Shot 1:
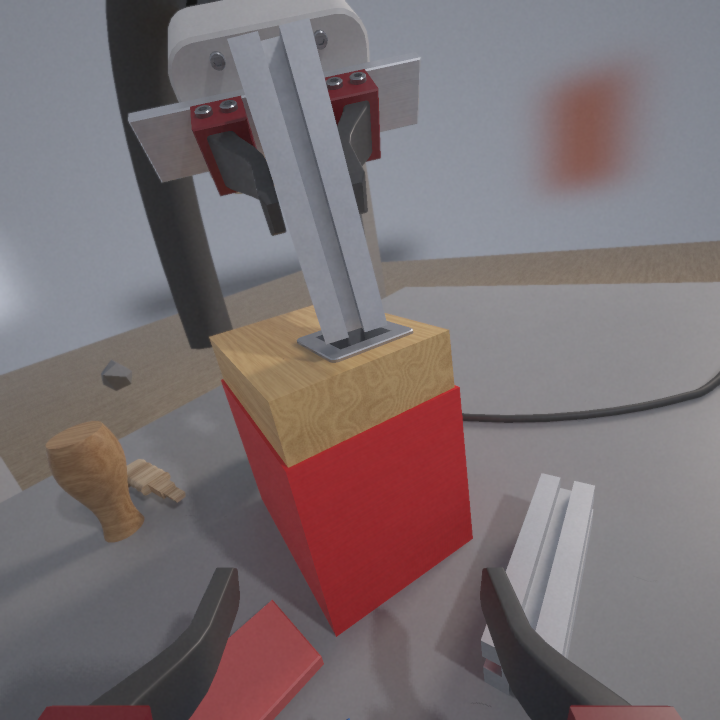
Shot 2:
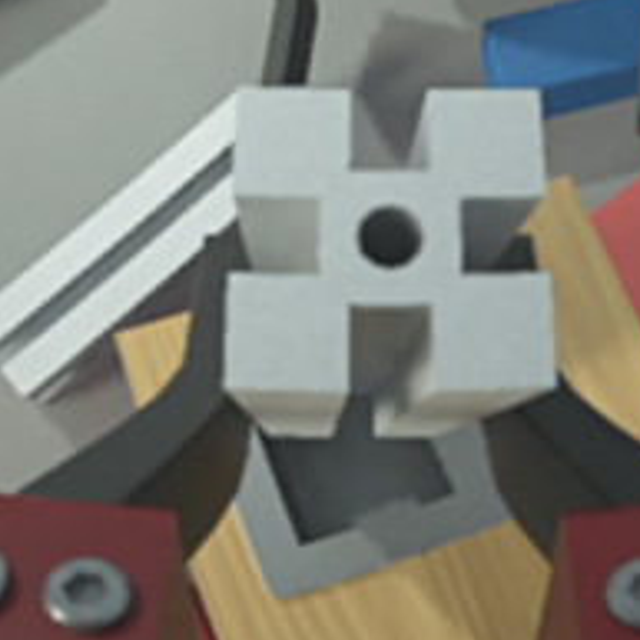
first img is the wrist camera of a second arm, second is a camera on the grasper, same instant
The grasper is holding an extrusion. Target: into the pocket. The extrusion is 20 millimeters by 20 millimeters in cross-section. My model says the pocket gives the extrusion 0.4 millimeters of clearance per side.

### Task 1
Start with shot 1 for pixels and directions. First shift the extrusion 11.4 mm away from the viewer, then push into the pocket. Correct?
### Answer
Not yet. Tilt the extrusion's back end 5.1° to the right, pivoting on its tip. Twist it 20.3° anticlockwise, as seen from its back end. Then make that move, and slide it straight in.

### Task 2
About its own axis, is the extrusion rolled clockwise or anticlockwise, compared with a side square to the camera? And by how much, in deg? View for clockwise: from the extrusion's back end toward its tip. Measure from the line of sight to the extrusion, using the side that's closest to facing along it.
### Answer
Anticlockwise, 4.4°
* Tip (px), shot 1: [351, 326]
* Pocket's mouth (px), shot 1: [352, 334]
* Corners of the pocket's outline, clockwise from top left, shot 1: [315, 337], [361, 321], [391, 330], [340, 349]
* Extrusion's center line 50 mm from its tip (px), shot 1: [304, 164]
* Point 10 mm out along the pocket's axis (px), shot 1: [347, 307]
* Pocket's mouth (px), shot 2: [349, 449]
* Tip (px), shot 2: [352, 359]
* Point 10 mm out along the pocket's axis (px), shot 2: [344, 445]
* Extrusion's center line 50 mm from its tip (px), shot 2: [370, 302]
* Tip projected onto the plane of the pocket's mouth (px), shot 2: [355, 365]
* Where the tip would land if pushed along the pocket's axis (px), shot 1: [355, 344]

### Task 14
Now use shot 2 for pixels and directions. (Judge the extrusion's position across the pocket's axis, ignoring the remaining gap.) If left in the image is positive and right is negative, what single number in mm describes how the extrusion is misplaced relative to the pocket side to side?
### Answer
-0.8 mm
